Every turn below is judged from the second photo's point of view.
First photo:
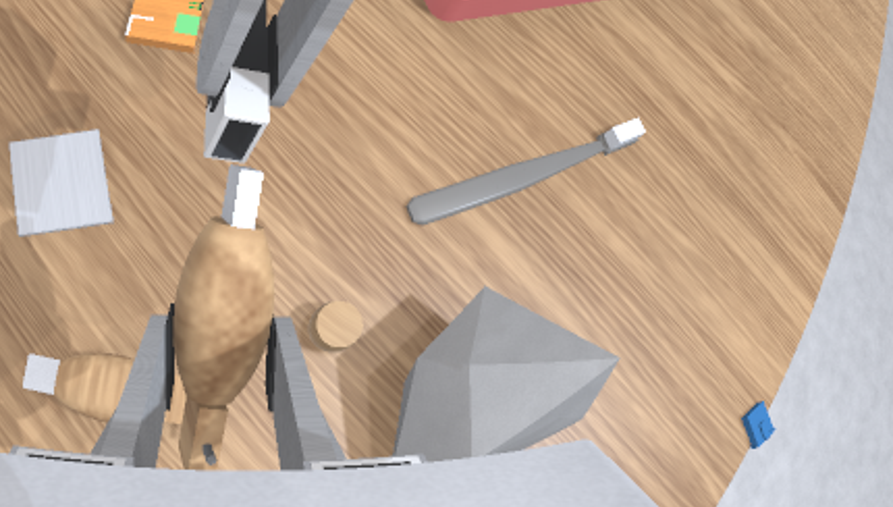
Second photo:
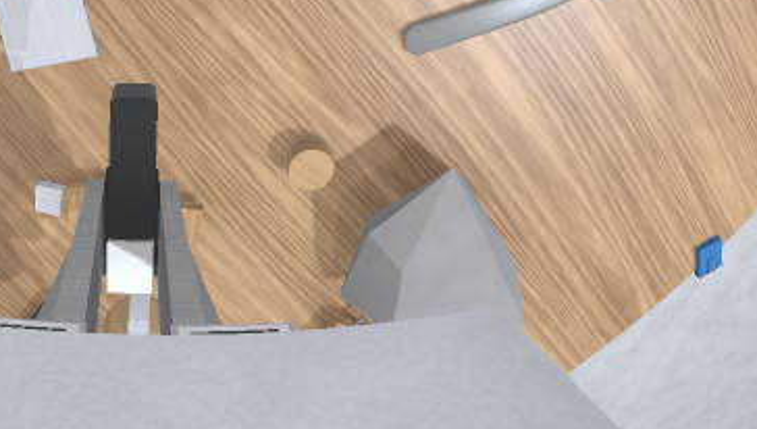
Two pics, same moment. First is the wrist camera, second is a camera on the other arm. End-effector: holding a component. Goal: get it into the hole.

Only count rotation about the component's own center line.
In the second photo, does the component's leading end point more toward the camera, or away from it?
Toward
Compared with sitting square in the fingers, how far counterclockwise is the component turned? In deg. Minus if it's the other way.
+10
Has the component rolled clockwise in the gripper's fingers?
No
